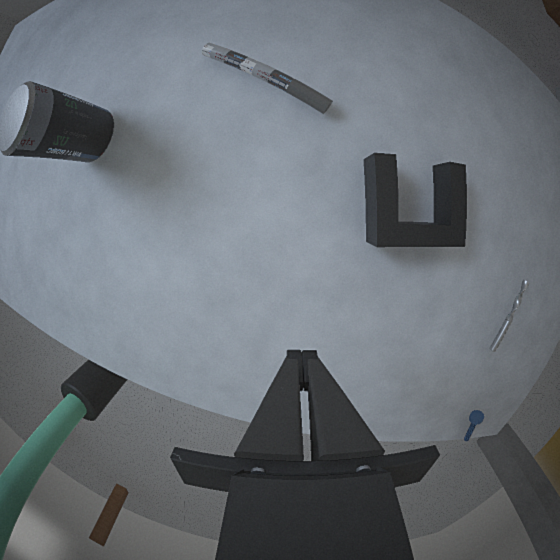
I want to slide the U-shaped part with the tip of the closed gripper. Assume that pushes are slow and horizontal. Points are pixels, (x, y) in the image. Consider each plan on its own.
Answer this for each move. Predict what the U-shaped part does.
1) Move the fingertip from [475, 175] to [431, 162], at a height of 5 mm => It slides, and turns counterclockwise by about 25° (seen from above).
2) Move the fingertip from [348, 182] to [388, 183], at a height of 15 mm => It slides, and turns clockwise by about 10° (seen from above).
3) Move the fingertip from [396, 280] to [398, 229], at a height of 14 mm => It slides, and turns clockwise by about 10° (seen from above).
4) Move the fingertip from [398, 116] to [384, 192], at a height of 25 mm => It slides, and turns counterclockwise by about 25° (seen from above).
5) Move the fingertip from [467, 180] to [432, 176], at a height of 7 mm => It slides, and turns counterclockwise by about 20° (seen from above).
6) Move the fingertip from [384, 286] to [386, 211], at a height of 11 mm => It slides, and turns clockwise by about 25° (seen from above).
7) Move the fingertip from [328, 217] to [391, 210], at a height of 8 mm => It slides along with almost no turn.
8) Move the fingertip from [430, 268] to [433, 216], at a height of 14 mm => It slides, and turns counterclockwise by about 10° (seen from above).
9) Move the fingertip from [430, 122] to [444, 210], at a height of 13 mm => It slides, and turns clockwise by about 30° (seen from above).
